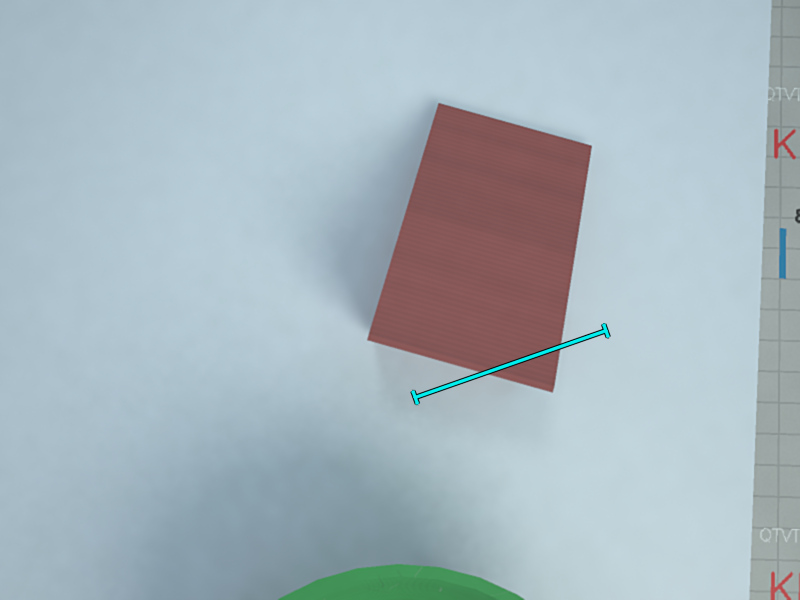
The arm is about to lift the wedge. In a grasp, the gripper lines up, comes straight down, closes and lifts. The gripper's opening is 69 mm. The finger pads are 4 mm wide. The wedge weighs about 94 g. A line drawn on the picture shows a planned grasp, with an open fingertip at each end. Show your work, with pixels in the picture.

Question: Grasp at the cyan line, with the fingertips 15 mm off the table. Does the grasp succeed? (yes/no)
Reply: Open fingertips: [415, 397] and [605, 330]
Way in: clear.
The fingers overlap it by 21 mm from their tips.
They meet a corner or a slope.
That's too steep for friction to hold.
Answer: no
